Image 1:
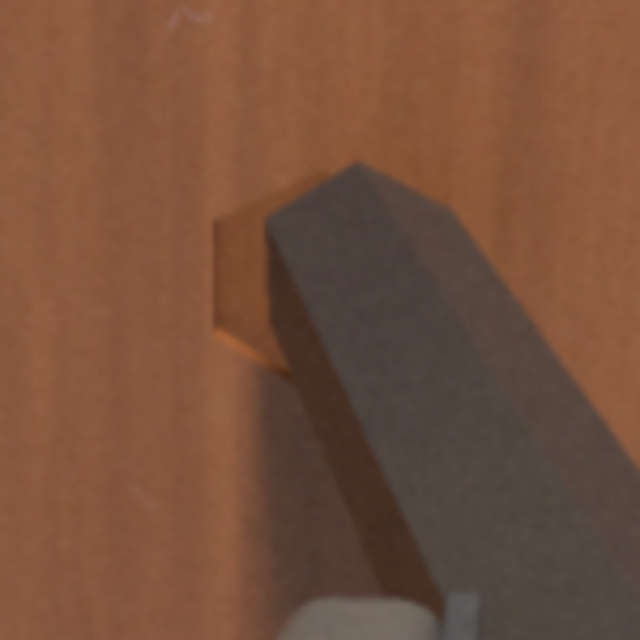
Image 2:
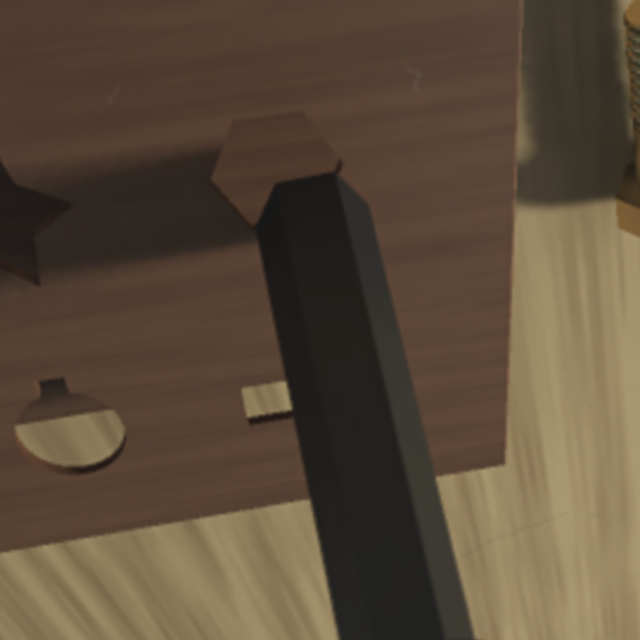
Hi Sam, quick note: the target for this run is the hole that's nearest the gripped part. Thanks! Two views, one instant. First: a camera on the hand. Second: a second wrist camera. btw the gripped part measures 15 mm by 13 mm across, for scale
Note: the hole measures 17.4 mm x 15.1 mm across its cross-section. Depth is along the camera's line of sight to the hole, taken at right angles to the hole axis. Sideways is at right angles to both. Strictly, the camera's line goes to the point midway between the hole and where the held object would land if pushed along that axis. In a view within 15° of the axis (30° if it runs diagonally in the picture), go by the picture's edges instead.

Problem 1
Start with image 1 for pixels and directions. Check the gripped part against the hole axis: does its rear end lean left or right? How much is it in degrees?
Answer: right, 14.3°

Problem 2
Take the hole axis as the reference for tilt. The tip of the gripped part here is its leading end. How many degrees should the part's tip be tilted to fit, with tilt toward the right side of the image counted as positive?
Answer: 14.3°

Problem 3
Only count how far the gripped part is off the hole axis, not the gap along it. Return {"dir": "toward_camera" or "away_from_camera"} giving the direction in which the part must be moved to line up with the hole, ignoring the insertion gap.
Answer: {"dir": "away_from_camera"}

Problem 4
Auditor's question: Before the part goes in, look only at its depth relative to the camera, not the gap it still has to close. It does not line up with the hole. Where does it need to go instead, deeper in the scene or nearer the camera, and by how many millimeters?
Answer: Deeper in the scene, 4.2 mm

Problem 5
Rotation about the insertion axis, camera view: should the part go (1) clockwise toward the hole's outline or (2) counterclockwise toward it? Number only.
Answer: 1

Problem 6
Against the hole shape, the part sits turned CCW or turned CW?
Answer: CCW
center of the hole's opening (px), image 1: (319, 286)
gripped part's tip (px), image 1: (360, 265)
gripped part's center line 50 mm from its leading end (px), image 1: (523, 556)
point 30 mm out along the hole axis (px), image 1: (263, 435)
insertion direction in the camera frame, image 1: [-0.06, -0.41, 0.91]
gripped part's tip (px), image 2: (311, 216)
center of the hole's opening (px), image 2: (276, 174)
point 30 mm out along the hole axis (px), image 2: (311, 317)
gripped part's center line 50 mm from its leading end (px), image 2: (388, 557)
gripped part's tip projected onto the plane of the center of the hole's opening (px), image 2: (306, 194)
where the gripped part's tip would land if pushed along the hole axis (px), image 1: (367, 245)
